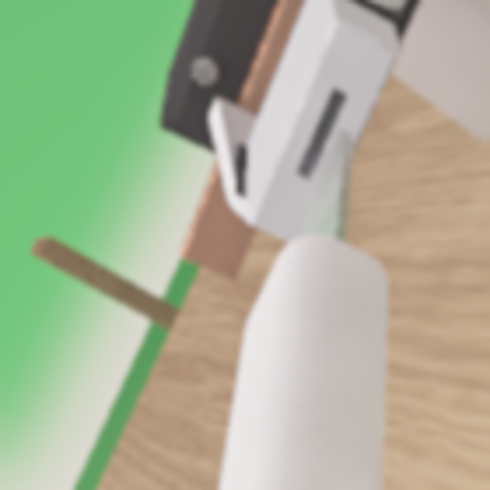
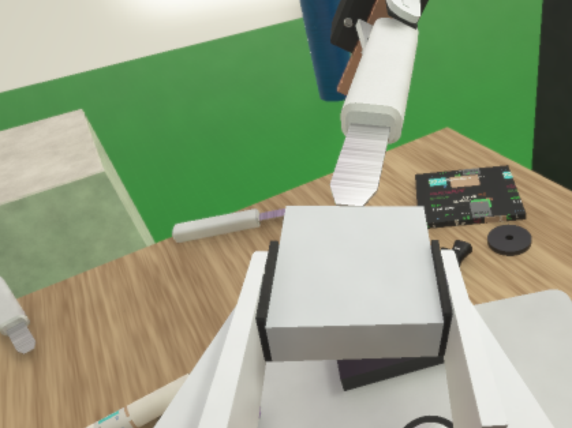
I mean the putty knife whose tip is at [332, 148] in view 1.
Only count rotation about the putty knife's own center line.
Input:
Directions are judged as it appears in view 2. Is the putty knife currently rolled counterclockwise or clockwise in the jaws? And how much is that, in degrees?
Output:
24° counterclockwise
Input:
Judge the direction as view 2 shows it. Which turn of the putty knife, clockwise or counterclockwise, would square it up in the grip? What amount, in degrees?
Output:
24° clockwise
